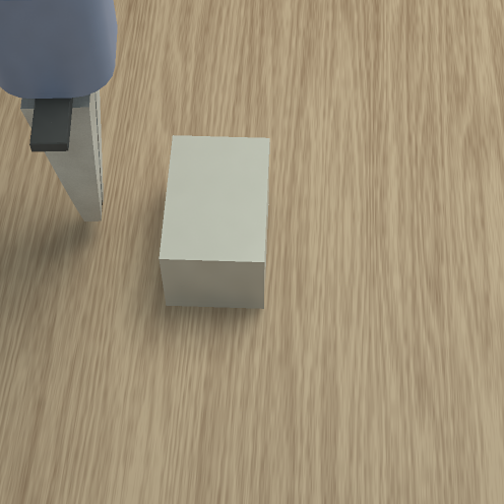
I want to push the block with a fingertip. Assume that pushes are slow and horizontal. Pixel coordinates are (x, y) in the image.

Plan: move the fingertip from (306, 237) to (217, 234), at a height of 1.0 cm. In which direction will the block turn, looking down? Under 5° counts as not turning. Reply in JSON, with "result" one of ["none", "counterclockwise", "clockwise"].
{"result": "none"}
